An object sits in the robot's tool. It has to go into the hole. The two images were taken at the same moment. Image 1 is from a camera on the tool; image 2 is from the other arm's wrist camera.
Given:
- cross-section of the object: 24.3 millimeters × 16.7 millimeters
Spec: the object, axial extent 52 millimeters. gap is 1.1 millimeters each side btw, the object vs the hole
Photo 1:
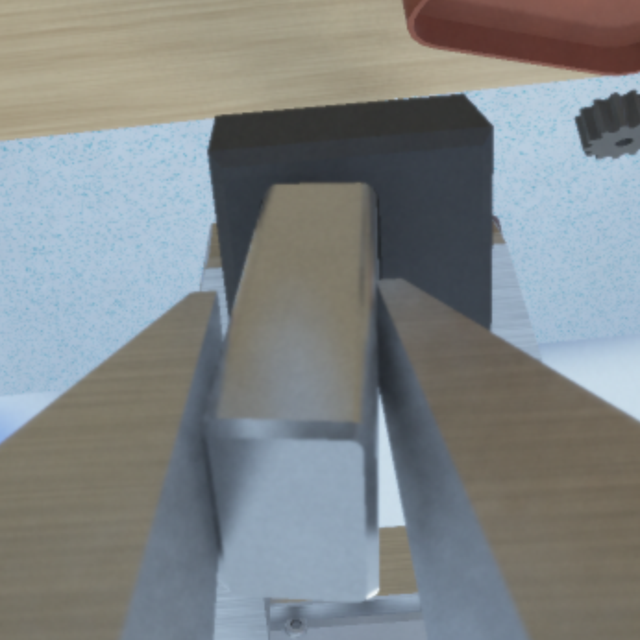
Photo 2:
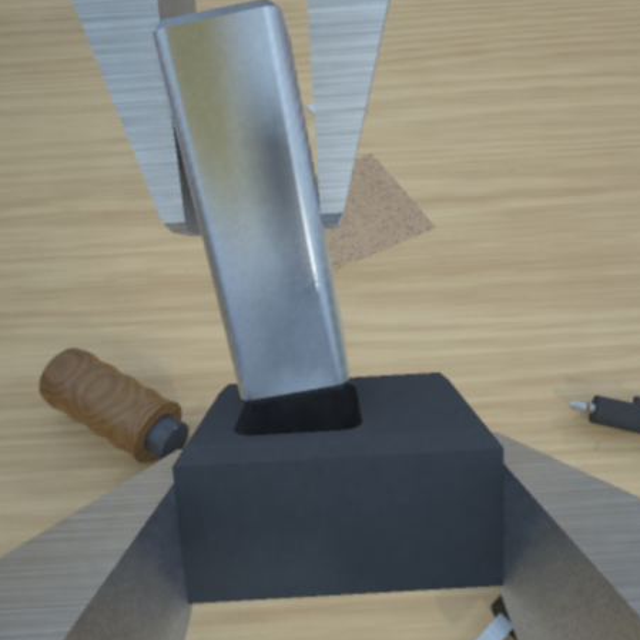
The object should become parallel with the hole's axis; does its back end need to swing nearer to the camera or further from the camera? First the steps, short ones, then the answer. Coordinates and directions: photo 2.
If it were straight, the object would be seen about 77° from end-on
It's seen about 73° from end-on
Its back end leans 77 - 73 = 4° nearer to the camera, so its tip points further from the camera
=> Further
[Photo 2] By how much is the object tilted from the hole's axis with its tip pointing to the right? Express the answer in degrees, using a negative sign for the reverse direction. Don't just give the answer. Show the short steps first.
Tip at (299, 374)
50 mm back along its center line: (230, 45)
If it were straight, that would be at (277, 46)
The difference has a component of 45.8 px to the left
At about 6.89 px/mm, that's 45.8 / 6.89 = 6.6 mm
Its back end leans asin(6.6 / 50) = 8° that way, so its tip points to the right
=> 8
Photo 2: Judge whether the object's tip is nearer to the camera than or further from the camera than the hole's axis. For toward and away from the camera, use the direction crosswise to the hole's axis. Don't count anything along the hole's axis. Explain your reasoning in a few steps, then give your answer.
Photo 2: tip at (299, 374), hole at (300, 406)
Photo 1: tip at (323, 250), hole at (323, 261)
Let g be the gap along the axis, d the offset away from photo 2's camera, and s the offset to the right in photo 2
s ≈ 0.2 mm
In photo 2 it looks 5.3 mm out along the axis: 0.96 g + 0.28 d = 5.3
In photo 1 it looks -1.6 mm out along the axis: 0.45 g - 0.89 d = -1.6
Solving: g = 4.4 mm, d = 4.0 mm
=> Further
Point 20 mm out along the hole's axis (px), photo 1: (332, 325)
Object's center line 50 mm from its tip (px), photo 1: (293, 506)
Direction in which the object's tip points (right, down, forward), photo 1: [0.11, -0.45, 0.89]
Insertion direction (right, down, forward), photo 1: [-0.01, -0.37, 0.93]
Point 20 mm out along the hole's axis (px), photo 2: (291, 281)
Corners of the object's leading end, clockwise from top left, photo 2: (264, 362), (341, 348), (343, 388), (249, 405)
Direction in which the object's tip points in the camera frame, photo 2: [0.18, 0.94, 0.29]
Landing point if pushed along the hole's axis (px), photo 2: (301, 399)
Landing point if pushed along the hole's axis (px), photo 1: (321, 238)
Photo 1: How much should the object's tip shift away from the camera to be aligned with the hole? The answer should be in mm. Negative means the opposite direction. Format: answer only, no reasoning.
4.0
